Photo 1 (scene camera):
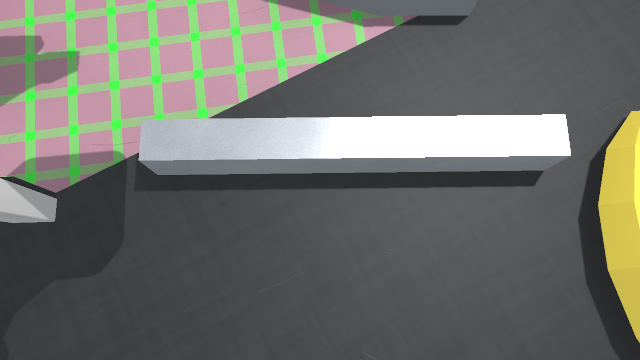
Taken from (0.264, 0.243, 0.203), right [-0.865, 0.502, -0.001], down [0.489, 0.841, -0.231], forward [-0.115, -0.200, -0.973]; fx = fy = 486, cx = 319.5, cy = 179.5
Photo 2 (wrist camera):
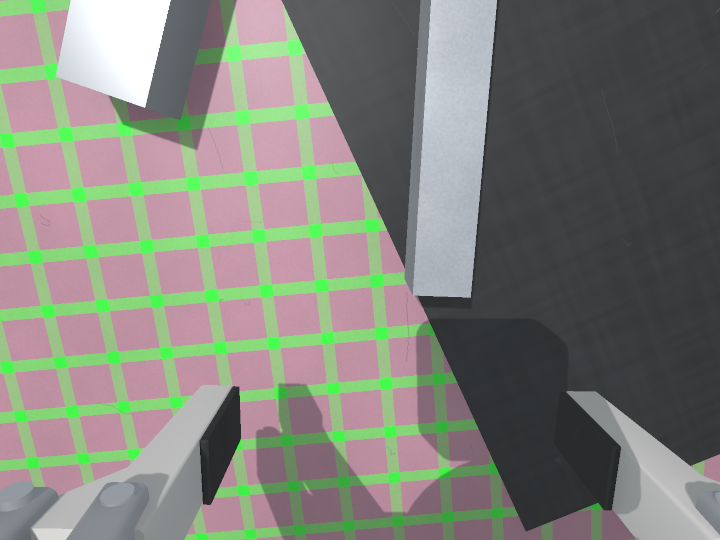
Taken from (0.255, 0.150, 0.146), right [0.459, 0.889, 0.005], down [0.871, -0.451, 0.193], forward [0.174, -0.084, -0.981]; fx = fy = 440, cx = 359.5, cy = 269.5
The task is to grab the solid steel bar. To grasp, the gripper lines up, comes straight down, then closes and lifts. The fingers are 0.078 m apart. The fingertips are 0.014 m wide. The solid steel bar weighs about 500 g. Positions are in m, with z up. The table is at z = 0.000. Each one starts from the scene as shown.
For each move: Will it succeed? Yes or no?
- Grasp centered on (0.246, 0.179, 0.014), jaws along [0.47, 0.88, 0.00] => Yes
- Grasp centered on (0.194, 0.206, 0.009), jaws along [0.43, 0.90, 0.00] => Yes
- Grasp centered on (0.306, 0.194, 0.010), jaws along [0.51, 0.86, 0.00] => No
